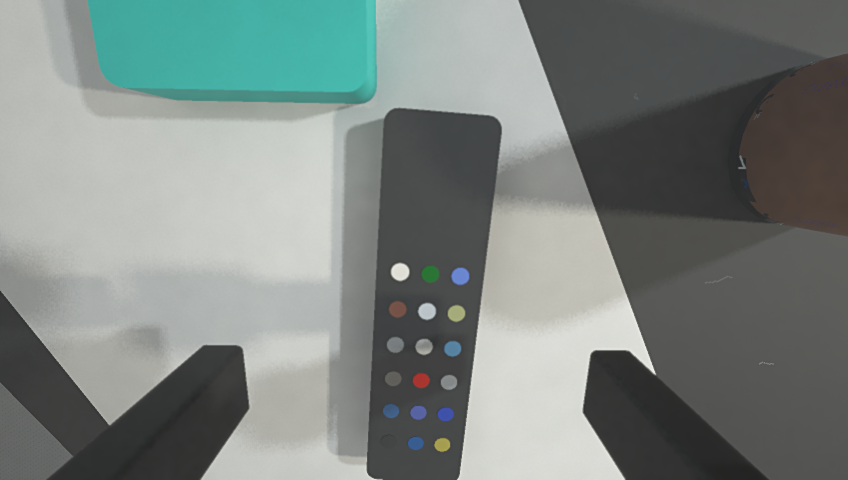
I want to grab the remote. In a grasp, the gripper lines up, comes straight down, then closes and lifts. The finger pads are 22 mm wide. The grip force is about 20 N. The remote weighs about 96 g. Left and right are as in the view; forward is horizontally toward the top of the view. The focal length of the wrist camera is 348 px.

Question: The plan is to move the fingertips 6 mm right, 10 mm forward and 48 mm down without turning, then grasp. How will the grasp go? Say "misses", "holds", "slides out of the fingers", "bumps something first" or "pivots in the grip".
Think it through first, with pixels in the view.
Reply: Open fingertips: (314, 286) and (547, 290)
Their height above the table: 10 mm
Way in: clear.
The fingers overlap it by 8 mm from their tips.
Width at the pads: 43 mm
Once gripped, the pads press on it head-on.
Weight: about 96 g
Center of mass: (426, 311), 11 mm horizontally from the middle of where it's gripped
The pads can hold that.
Answer: holds

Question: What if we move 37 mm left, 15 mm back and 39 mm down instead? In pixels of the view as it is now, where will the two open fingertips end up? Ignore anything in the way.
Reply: (208, 351) and (448, 354)

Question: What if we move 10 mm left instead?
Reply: (215, 375) and (549, 379)

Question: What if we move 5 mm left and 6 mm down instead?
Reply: (241, 363) and (556, 367)

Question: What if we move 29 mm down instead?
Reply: (286, 328) and (548, 332)

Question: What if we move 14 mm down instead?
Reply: (269, 349) and (564, 353)

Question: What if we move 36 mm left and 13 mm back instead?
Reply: (135, 414) and (462, 417)
